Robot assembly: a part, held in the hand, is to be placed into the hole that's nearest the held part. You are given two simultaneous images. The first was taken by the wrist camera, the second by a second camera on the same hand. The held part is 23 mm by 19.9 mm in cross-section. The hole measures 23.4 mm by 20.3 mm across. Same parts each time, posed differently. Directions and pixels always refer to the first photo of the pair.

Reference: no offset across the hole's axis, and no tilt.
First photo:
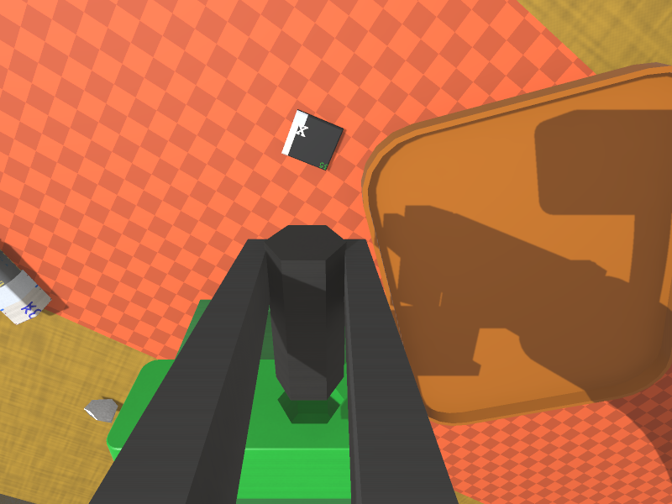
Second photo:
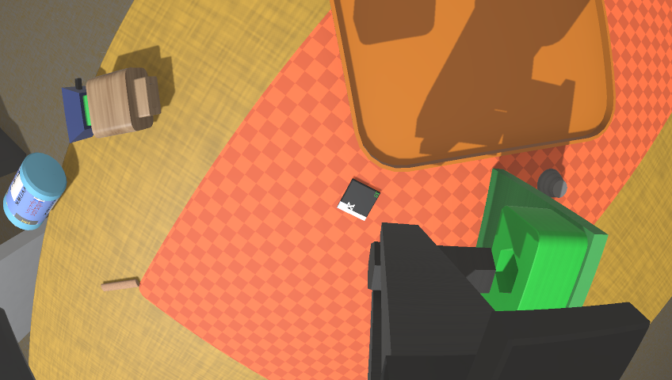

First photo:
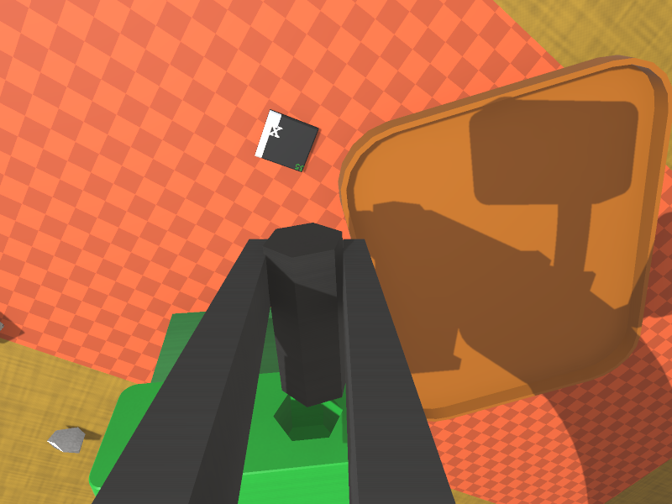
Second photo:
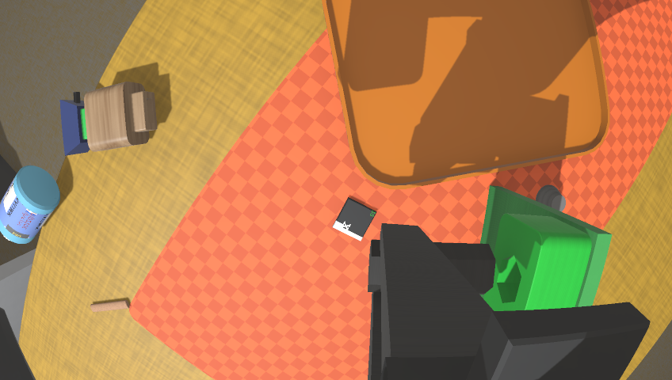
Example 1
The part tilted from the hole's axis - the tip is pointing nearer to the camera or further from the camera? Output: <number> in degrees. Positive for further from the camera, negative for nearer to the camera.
-4

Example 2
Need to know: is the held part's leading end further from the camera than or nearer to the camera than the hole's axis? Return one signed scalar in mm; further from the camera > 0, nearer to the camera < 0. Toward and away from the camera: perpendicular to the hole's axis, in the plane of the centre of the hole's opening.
4.6

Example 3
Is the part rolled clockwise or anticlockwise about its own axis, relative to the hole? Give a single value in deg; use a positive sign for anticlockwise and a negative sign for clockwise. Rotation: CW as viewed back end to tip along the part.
12

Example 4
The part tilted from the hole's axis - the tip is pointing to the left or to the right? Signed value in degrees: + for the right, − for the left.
3

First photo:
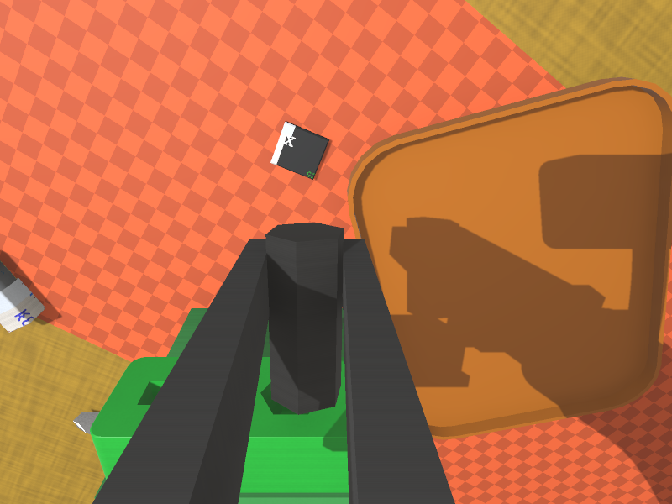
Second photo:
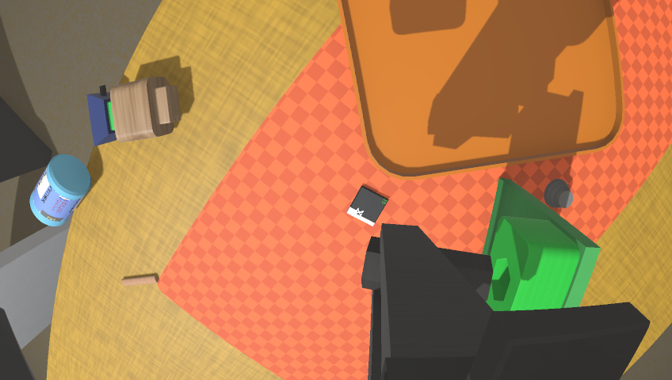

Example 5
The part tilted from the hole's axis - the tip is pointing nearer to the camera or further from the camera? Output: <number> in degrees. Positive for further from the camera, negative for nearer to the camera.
-9

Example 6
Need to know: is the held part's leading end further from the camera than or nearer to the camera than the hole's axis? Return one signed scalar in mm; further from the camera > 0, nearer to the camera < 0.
-14.1

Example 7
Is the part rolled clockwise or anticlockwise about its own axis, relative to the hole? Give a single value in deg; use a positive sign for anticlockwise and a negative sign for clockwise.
20

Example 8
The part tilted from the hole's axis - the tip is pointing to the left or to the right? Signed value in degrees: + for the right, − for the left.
-1

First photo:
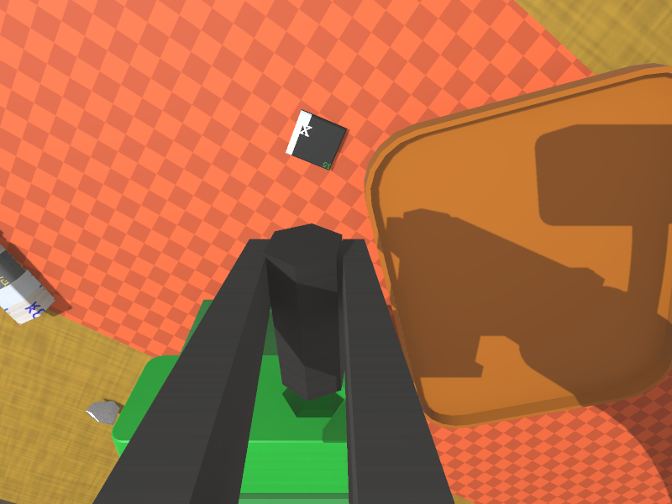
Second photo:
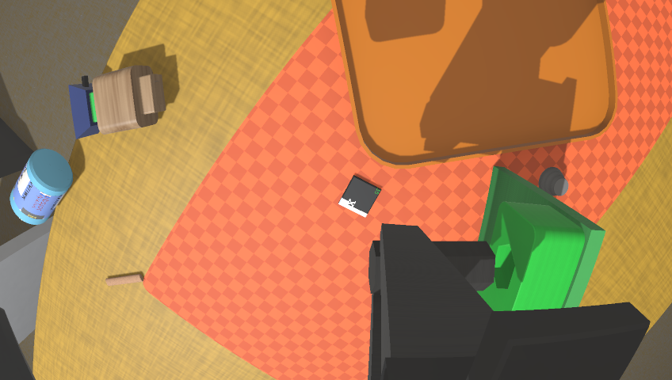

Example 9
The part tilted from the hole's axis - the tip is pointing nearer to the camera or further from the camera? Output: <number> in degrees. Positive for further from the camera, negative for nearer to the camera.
3

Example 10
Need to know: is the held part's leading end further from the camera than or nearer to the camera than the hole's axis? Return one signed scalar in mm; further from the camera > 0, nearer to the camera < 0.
0.1

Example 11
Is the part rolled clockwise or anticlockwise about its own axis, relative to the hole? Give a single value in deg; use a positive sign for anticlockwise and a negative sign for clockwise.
21

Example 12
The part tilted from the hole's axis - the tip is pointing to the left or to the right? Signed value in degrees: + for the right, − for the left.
2

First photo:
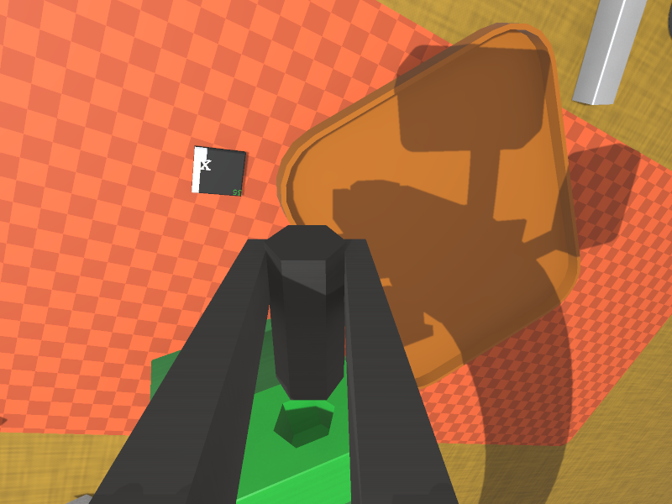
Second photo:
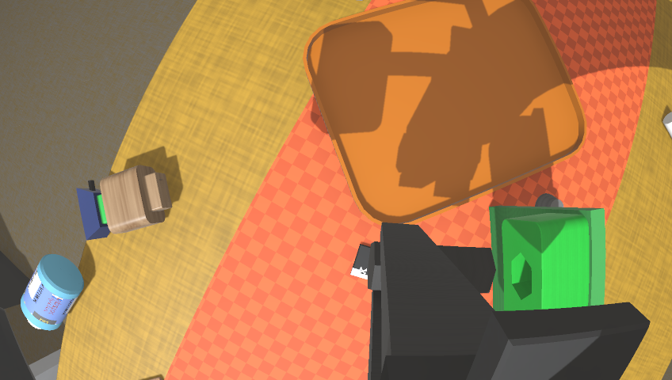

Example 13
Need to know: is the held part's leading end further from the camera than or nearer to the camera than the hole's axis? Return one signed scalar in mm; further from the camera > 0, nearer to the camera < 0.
0.0

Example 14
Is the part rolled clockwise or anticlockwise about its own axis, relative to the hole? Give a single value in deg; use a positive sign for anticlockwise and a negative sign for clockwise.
-18

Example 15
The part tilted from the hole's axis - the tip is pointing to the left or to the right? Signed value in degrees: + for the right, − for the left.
-10

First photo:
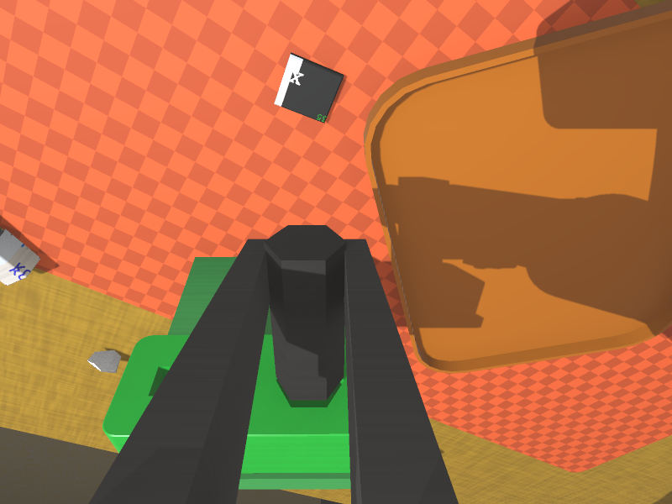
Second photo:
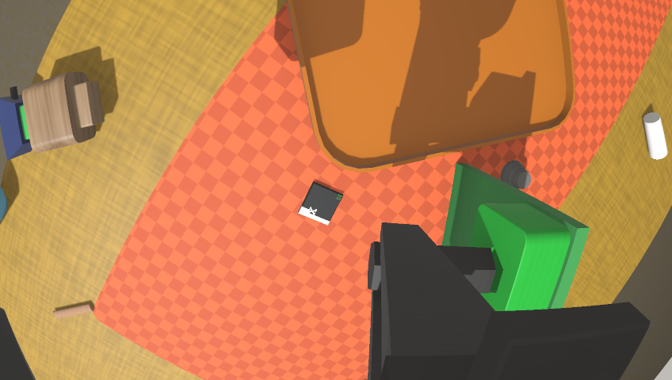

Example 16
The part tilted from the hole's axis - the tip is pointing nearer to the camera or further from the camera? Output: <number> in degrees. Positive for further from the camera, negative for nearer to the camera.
-10

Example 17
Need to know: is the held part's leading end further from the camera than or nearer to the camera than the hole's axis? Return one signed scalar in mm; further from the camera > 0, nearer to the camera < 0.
0.0

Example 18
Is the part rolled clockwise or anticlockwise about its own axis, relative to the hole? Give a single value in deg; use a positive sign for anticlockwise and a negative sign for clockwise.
0

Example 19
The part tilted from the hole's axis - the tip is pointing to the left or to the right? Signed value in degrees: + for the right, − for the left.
-1
